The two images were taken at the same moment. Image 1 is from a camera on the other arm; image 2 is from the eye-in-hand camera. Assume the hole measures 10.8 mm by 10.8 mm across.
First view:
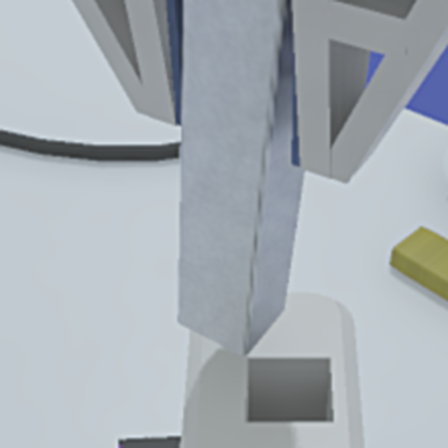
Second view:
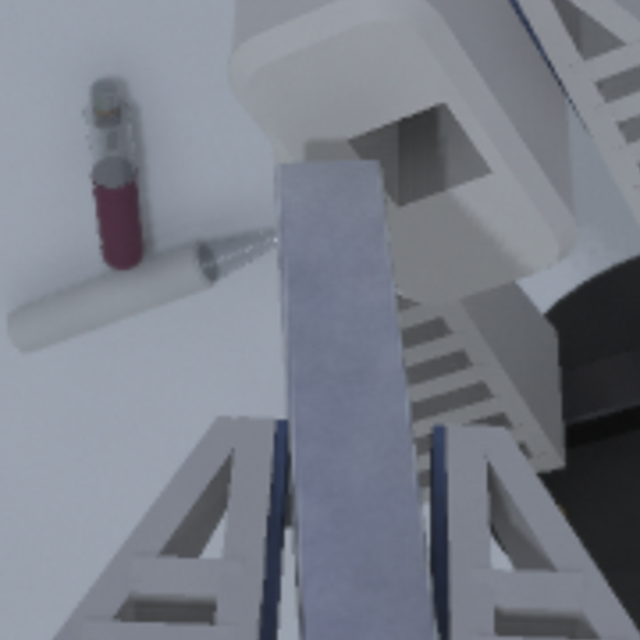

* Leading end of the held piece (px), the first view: [231, 314]
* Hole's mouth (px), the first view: [289, 389]
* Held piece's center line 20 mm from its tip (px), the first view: [242, 186]
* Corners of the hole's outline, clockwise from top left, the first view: [246, 357], [330, 357], [334, 422], [245, 422]
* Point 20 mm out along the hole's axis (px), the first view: [291, 269]
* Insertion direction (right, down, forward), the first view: [0.00, 0.66, 0.75]
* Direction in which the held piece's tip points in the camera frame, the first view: [-0.09, 0.62, 0.78]
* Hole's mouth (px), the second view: [420, 156]
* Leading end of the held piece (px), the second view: [327, 199]
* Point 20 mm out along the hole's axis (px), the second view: [420, 310]
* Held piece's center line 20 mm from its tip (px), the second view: [341, 361]
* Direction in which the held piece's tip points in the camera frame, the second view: [-0.05, -0.72, 0.69]
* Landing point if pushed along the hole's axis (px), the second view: [330, 144]
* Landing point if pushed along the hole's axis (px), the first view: [233, 356]
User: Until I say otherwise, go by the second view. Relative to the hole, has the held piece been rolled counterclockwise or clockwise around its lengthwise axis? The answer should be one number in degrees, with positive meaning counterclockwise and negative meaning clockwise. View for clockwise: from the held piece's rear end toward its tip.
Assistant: -30
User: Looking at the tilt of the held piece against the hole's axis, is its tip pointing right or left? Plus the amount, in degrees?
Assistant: 6° left
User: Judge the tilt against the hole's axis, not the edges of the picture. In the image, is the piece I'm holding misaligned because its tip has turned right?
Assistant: No
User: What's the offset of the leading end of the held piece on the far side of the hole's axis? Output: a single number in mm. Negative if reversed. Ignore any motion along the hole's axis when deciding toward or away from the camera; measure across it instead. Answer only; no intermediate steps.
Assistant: -1.4
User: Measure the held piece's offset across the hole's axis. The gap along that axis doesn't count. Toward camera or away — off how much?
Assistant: 1.4 mm toward the camera.
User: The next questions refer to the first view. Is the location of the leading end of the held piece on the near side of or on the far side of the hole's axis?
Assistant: Far side
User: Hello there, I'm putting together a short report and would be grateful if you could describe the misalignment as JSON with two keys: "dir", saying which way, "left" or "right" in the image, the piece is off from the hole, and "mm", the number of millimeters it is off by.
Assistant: {"dir": "left", "mm": 7.0}
